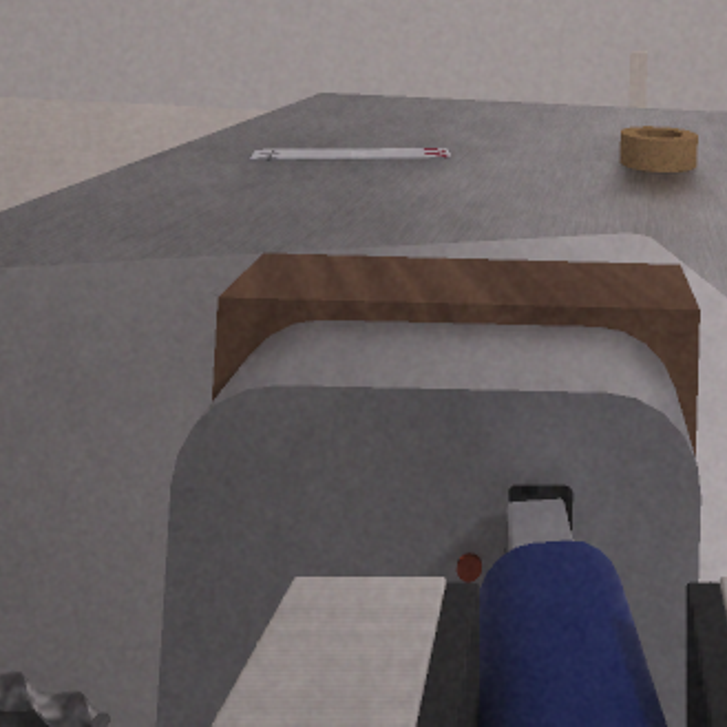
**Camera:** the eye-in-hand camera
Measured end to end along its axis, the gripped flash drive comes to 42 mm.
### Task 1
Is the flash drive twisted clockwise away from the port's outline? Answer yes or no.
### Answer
No
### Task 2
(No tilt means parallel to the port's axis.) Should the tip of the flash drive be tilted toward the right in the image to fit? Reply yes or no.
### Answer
yes
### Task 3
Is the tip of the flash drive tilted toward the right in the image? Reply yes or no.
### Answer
no
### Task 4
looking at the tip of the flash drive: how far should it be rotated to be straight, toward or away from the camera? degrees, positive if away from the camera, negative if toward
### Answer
-8°
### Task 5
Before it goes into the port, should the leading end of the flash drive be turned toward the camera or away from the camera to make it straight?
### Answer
toward
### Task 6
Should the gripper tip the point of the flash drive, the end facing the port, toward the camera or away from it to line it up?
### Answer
Toward the camera
